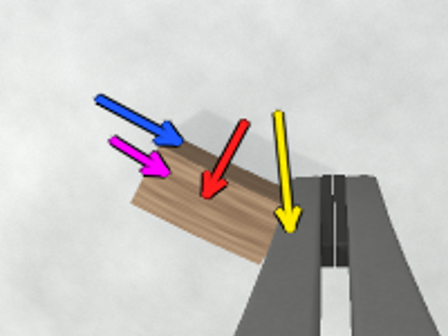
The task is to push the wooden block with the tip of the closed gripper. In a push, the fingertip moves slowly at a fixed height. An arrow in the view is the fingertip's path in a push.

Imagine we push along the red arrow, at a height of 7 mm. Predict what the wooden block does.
It slides, and turns counterclockwise by about 30° (seen from above).
